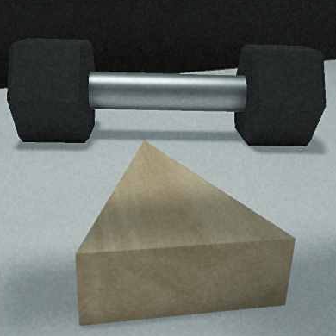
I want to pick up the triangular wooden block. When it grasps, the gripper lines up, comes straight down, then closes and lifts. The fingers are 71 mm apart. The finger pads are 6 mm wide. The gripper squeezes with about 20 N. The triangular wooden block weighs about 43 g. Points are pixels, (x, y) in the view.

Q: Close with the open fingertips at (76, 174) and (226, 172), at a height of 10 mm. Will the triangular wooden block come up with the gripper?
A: Yes.
